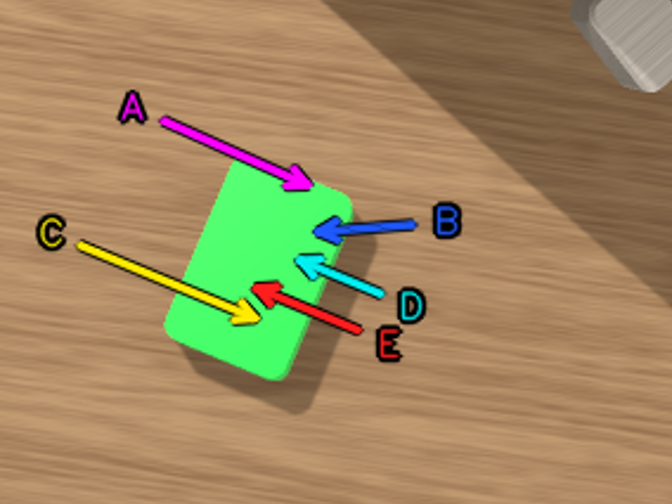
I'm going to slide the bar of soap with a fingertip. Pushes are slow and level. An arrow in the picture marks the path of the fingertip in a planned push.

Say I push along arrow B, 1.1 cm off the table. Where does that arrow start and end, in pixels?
From (412, 224) to (318, 231)

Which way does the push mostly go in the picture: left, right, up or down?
left

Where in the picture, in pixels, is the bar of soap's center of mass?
(260, 269)

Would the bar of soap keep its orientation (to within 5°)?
No.
